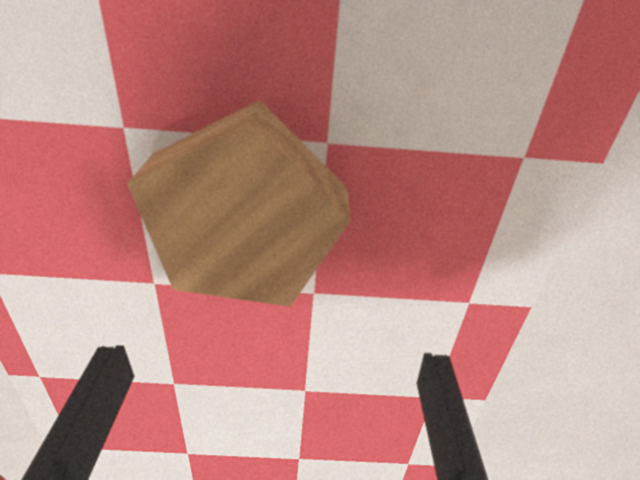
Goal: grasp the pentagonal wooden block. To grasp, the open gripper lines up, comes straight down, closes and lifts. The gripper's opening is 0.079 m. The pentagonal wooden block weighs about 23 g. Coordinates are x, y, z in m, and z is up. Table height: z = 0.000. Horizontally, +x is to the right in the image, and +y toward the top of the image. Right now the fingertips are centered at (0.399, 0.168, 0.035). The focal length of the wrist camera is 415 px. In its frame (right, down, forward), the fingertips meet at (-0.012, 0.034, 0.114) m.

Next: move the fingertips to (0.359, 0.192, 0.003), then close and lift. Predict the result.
A finger hits the pentagonal wooden block on the way in.

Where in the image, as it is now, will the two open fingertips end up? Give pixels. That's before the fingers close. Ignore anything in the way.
(19, 222) and (280, 229)

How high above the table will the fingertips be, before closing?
0.003 m

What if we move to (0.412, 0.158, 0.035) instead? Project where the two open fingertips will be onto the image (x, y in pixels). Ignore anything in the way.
(184, 384) and (459, 390)
